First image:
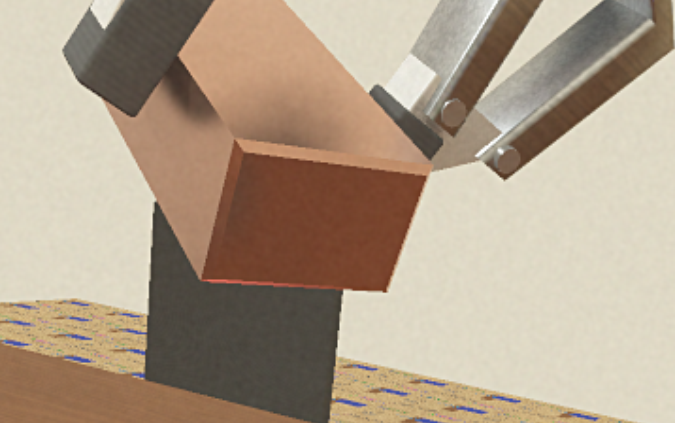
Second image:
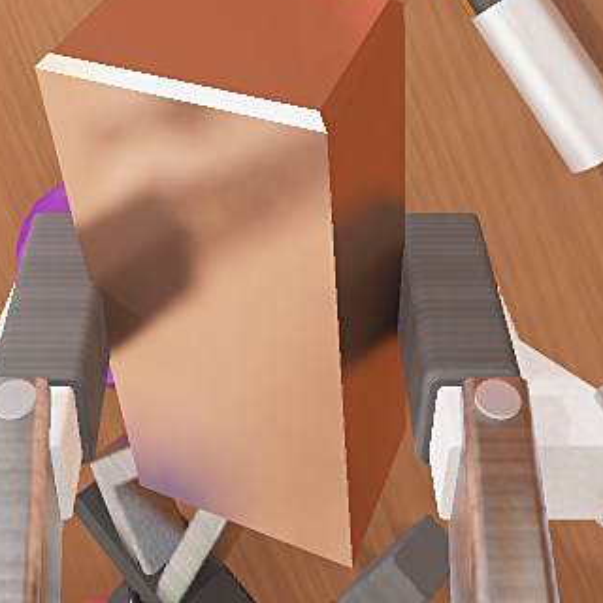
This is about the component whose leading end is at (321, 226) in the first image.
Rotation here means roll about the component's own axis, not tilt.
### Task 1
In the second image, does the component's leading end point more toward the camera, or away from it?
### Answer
Away

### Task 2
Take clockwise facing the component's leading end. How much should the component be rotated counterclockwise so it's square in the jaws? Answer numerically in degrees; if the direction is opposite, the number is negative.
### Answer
-25
